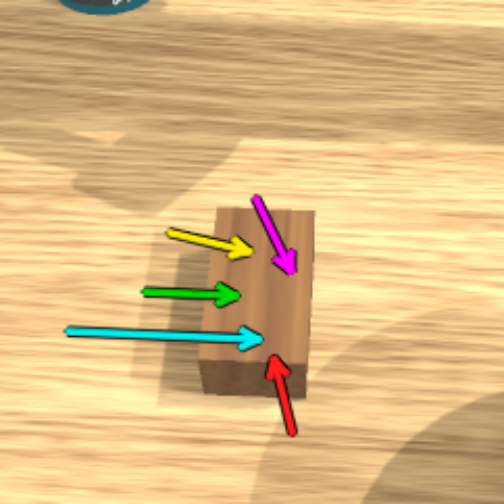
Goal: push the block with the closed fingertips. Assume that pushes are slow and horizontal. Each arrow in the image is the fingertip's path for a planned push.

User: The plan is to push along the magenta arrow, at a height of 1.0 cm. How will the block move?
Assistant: It slides, and turns clockwise by about 20° (seen from above).
